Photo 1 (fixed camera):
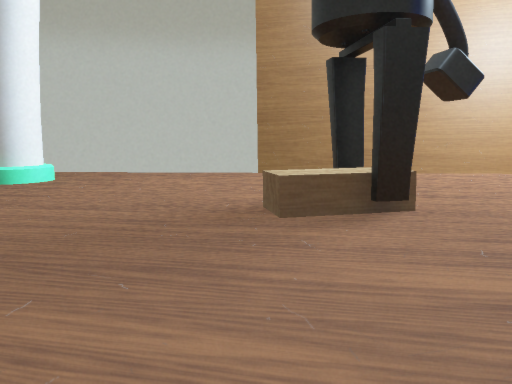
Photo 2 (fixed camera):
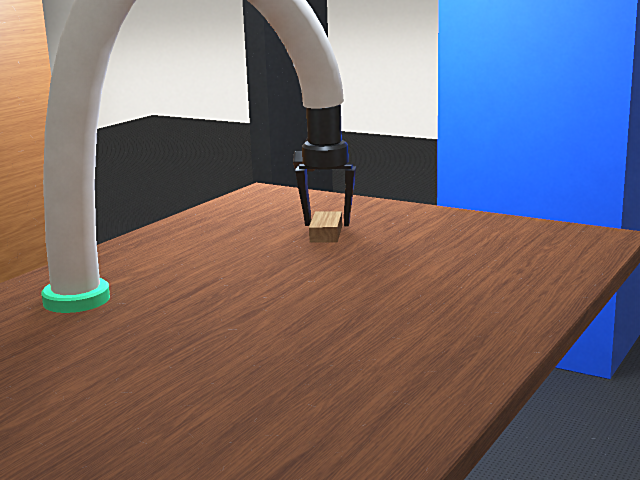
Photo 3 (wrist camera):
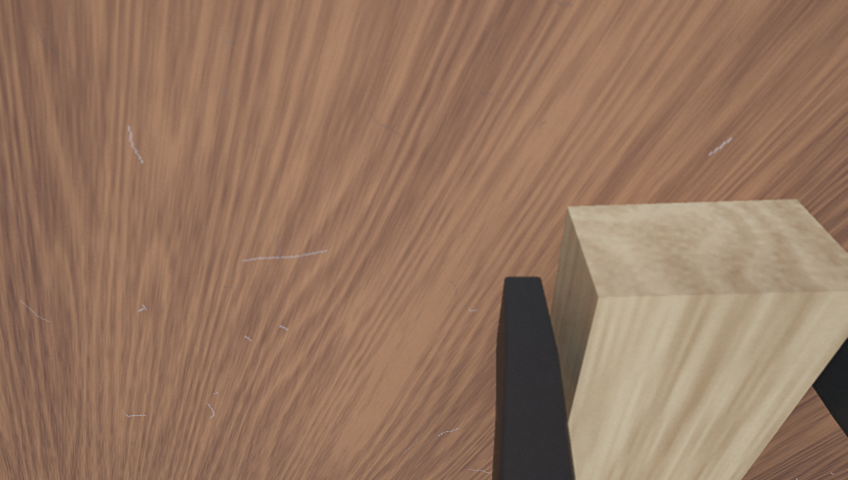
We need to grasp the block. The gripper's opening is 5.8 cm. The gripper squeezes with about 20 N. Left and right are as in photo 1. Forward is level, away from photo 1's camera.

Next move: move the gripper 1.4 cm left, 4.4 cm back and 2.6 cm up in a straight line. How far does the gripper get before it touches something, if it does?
About 0.9 cm
